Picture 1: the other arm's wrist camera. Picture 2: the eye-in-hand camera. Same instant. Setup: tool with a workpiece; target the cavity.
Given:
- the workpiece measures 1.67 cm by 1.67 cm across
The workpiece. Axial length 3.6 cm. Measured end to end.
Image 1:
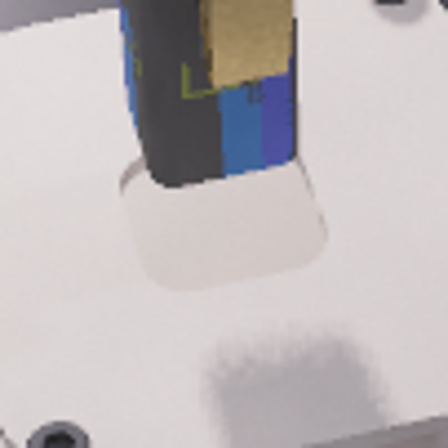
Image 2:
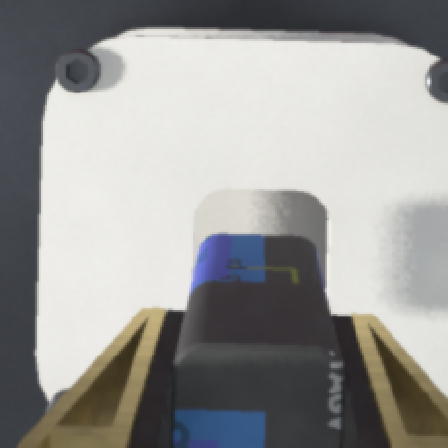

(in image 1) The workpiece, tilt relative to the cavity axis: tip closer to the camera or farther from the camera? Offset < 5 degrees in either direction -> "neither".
neither

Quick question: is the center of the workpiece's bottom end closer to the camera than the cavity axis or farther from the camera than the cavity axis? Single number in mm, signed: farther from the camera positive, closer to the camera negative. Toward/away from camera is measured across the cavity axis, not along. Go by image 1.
+1

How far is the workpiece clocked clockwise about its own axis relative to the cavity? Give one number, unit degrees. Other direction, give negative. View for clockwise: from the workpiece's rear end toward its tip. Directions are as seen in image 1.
0
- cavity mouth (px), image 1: [222, 209]
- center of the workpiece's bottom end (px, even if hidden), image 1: [212, 124]
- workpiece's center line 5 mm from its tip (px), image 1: [210, 92]
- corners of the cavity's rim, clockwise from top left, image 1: [110, 160], [289, 122], [339, 260], [151, 301]
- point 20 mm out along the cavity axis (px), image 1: [215, 84]
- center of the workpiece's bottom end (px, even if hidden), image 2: [256, 293]
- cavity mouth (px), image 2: [260, 257]
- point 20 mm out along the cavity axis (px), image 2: [261, 308]
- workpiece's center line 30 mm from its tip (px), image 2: [257, 403]
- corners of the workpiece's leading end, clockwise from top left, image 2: [201, 234], [315, 237], [312, 351], [198, 348]
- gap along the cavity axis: 13 mm
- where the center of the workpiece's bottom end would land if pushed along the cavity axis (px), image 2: [256, 261]
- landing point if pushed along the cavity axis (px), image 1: [216, 206]
